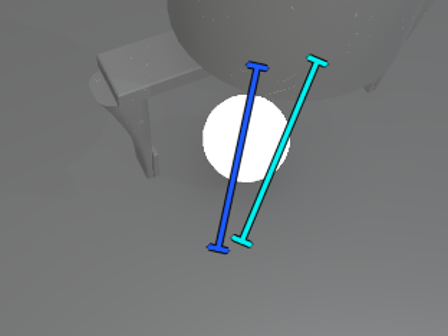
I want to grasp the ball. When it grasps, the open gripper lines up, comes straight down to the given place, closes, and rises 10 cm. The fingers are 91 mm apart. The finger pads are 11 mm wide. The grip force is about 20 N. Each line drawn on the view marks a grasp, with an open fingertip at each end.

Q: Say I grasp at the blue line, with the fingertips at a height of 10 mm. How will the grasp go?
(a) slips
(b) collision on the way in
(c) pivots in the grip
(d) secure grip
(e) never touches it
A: d
